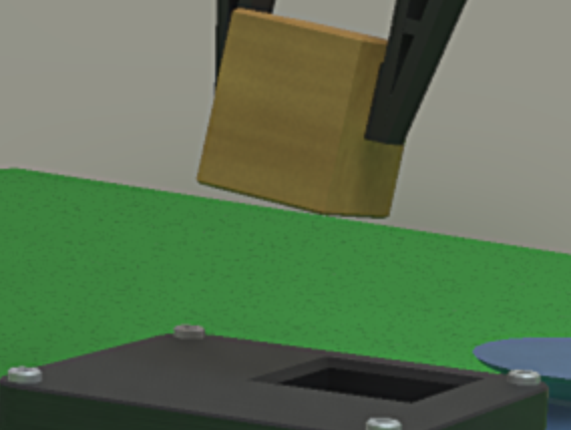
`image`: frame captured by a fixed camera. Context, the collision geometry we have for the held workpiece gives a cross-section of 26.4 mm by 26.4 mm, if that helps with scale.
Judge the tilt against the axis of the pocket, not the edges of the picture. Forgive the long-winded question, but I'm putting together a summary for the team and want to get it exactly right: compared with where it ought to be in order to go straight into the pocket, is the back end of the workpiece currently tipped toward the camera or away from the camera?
Away

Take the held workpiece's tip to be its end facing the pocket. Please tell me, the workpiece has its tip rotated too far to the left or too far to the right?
Too far to the left.

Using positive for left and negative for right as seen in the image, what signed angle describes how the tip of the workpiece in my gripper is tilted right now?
9°

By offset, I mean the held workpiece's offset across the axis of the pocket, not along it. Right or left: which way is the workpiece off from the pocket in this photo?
It's off to the left.

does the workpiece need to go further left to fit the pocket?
no

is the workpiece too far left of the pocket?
yes
